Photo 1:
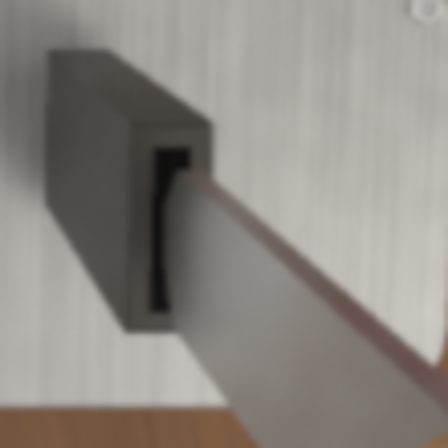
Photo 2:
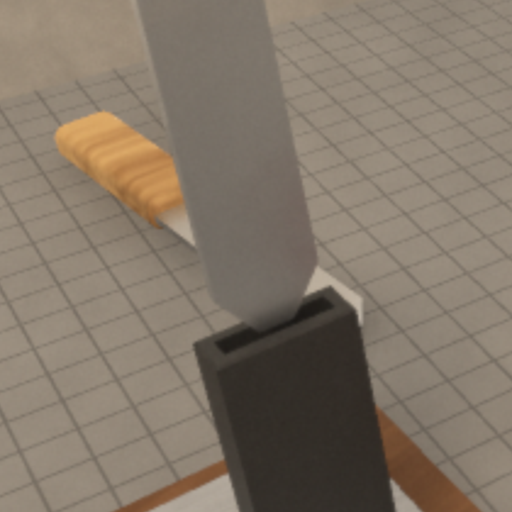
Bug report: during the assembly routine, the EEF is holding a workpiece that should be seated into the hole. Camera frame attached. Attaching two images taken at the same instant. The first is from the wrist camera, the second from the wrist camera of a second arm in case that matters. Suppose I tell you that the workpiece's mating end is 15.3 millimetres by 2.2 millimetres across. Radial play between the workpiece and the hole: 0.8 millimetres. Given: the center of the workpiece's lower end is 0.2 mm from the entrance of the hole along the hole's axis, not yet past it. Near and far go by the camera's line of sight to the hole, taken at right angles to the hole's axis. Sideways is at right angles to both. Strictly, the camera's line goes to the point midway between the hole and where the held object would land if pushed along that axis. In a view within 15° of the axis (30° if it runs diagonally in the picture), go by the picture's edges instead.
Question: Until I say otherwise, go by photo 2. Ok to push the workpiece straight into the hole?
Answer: Yes. It's lined up and straight, so guide it straight in.
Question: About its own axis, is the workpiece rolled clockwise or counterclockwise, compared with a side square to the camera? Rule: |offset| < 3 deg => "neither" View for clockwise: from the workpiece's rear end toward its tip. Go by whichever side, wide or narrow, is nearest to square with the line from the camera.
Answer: Counterclockwise
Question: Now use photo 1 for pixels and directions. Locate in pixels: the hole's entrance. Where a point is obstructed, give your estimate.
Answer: (170,230)
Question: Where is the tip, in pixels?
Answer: (170,230)
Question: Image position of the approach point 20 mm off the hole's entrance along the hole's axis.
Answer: (219,284)
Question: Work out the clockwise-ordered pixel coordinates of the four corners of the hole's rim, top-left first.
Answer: (152,145), (191,145), (186,313), (148,313)
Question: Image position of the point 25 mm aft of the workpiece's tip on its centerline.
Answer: (234,301)
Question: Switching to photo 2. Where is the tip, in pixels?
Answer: (275,323)
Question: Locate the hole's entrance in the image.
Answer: (275,324)
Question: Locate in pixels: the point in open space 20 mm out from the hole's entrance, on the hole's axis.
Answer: (248,208)
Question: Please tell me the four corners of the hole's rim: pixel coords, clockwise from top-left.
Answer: (213,342), (323,295), (335,307), (224,354)
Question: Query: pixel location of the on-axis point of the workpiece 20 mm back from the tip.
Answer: (248,207)
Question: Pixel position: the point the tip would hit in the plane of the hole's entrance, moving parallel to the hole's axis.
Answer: (275,324)
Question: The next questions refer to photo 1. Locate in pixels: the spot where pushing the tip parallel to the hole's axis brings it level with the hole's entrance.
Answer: (170,230)
